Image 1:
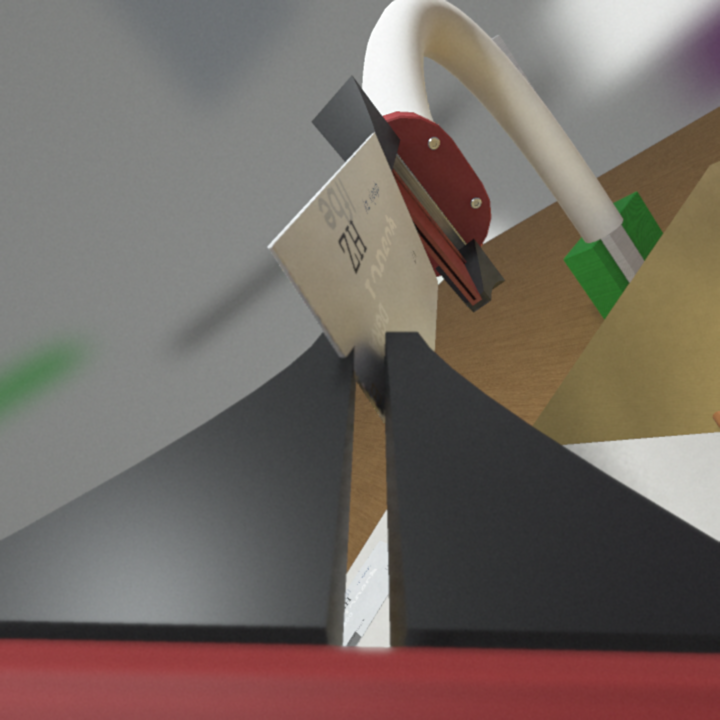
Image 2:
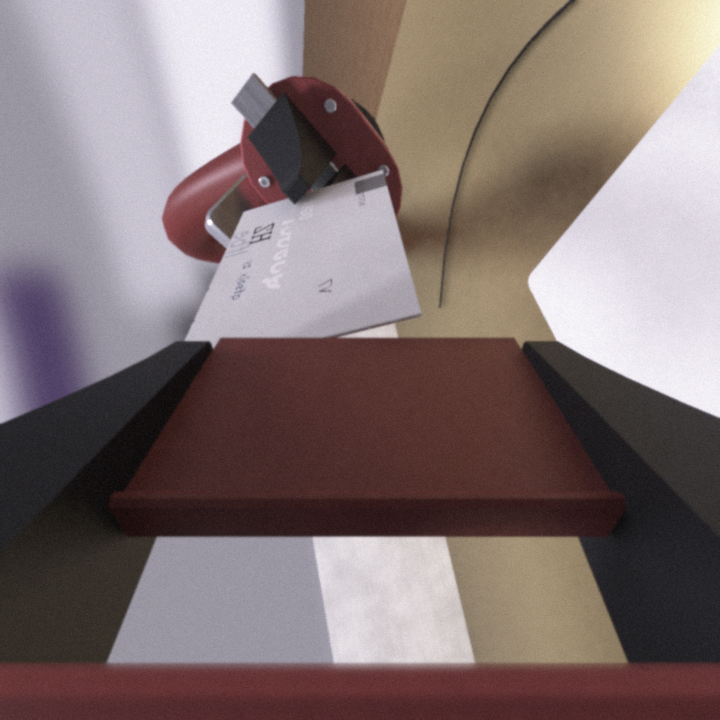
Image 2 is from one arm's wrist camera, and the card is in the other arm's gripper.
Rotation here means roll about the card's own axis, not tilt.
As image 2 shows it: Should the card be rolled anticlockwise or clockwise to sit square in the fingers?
Anticlockwise
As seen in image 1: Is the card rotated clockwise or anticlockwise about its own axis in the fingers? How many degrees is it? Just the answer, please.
Anticlockwise, 28°
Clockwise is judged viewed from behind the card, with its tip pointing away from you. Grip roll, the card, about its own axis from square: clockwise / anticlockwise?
Anticlockwise
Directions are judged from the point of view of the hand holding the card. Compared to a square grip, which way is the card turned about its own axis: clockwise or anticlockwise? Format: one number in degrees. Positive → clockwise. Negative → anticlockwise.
-28
